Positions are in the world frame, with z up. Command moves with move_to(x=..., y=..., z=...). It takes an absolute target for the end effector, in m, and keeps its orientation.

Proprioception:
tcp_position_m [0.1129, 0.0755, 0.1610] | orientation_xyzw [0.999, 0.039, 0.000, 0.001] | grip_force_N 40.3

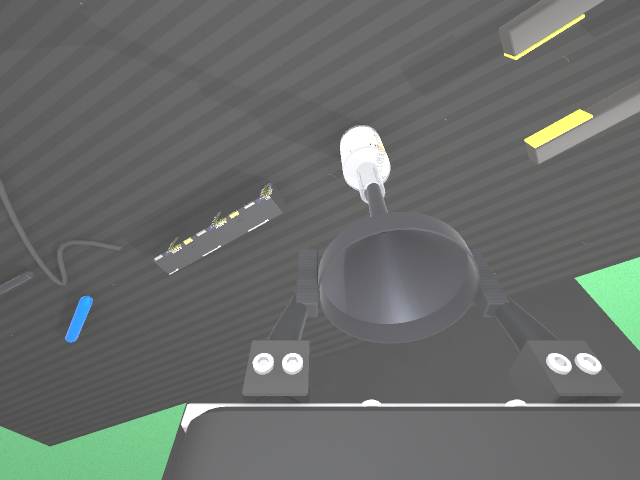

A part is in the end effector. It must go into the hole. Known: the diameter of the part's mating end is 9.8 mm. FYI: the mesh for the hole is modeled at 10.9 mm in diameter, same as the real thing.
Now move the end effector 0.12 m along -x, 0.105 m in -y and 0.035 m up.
move_to(x=-0.0071, y=-0.0295, z=0.1960)
